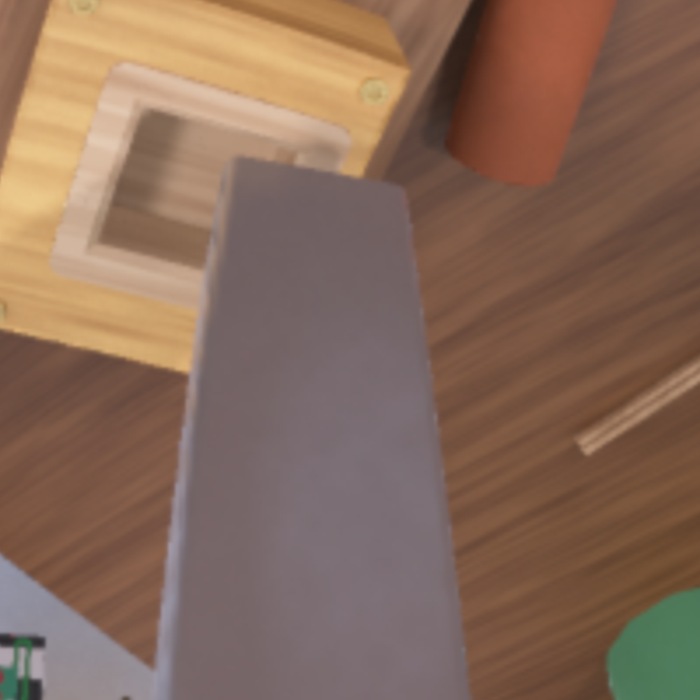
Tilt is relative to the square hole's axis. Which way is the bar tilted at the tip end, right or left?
Right
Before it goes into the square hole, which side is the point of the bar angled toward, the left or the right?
It's angled toward the right.
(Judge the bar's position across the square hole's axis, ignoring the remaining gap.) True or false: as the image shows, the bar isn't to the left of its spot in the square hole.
True
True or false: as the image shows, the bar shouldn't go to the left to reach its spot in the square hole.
False
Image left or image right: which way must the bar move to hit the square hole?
Image left
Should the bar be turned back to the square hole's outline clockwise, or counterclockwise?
clockwise
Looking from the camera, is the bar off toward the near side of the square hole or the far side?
Near side
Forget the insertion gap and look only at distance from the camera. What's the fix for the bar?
Move it away from the camera.
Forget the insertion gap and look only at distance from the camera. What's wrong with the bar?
Too close to the camera.
